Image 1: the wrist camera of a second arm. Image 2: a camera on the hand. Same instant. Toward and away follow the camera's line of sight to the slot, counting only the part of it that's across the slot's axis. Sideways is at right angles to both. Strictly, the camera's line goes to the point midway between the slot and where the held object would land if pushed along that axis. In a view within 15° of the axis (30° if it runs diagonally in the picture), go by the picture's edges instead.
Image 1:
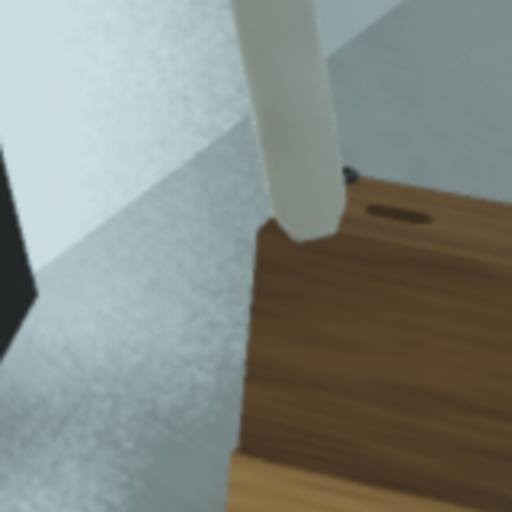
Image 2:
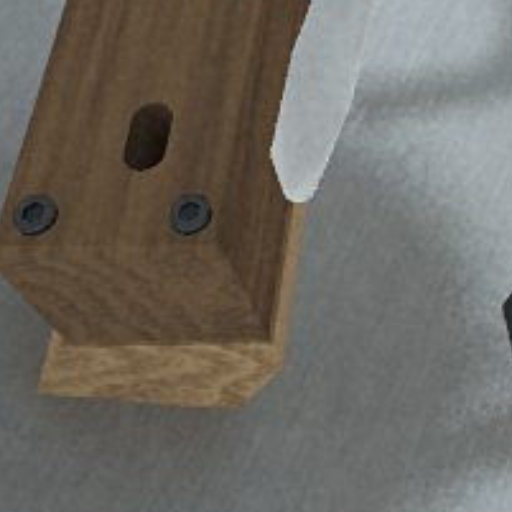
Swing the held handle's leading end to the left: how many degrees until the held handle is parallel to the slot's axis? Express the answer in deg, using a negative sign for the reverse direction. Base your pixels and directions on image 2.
-6

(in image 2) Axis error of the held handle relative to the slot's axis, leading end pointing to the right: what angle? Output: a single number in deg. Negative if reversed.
-6
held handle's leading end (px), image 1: x=314, y=232
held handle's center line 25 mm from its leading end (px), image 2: x=305, y=132

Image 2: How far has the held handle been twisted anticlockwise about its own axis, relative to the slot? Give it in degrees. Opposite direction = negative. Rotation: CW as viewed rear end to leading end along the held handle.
26
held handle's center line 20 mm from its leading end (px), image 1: x=288, y=87
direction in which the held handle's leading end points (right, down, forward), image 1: [0.09, 0.88, 0.47]
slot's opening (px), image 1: x=398, y=214
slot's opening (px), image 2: x=148, y=136
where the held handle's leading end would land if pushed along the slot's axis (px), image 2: x=294, y=183
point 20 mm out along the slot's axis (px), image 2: x=112, y=69
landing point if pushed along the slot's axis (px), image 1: x=311, y=254
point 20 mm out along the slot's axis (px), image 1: x=416, y=87

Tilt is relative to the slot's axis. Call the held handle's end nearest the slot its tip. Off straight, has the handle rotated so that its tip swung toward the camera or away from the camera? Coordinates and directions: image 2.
Away from the camera

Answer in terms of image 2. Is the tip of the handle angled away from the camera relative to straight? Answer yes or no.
yes

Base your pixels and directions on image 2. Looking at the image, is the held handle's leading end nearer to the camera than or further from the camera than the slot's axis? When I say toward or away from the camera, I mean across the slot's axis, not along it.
nearer

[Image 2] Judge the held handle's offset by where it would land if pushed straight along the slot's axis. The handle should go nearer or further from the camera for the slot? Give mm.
Further, 17.4 mm.
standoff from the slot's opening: 3.0 mm
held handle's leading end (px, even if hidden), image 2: x=291, y=175
